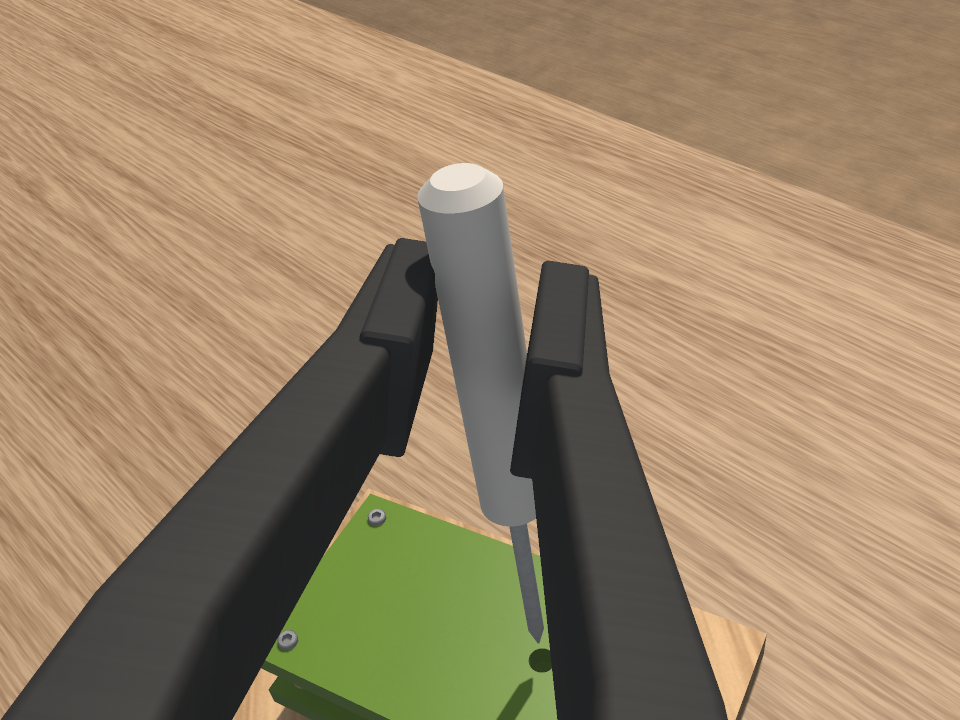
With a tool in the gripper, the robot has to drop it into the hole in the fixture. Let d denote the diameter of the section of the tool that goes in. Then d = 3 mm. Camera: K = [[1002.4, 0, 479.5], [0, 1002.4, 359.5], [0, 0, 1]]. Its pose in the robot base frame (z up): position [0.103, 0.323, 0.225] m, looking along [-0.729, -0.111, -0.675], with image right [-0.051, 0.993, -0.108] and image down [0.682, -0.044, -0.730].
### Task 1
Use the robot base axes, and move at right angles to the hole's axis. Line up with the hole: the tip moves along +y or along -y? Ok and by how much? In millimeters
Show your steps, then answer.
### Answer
Move right ≈ 0.2 mm, along [-0.12, 0.99, 0.00]
Move to the far side ≈ 0.1 mm, along [-0.99, -0.12, 0.00]
y: 0.2 × 0.99 + 0.1 × -0.12 = 0.2 mm
So: +y, 0.2 mm
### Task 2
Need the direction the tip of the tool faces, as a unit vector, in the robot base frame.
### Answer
[0.07, 0.04, -1.00]
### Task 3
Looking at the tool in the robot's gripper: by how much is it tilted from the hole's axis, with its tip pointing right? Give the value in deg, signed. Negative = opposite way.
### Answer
+2
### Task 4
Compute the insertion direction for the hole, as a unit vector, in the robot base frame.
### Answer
[0.00, 0.00, -1.00]
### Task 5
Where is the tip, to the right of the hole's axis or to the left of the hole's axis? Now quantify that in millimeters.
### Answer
left, 0.2 mm
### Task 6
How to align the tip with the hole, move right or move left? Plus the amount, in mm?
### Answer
right, 0.2 mm
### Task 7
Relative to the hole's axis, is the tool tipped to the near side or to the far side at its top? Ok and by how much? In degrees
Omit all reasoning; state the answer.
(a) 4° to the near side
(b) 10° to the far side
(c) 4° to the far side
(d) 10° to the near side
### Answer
c
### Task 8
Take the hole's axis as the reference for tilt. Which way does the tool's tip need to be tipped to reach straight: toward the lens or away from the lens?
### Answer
Away from the lens, by 4°.
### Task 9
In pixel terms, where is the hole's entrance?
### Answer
[541, 660]
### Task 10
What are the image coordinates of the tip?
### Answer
[538, 642]
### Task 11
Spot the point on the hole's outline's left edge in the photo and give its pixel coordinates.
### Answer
[528, 661]
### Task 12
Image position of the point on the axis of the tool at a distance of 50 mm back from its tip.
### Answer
[505, 453]
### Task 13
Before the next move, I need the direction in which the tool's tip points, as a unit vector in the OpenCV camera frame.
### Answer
[0.14, 0.77, 0.62]
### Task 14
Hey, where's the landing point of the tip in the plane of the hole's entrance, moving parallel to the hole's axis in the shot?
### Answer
[540, 660]
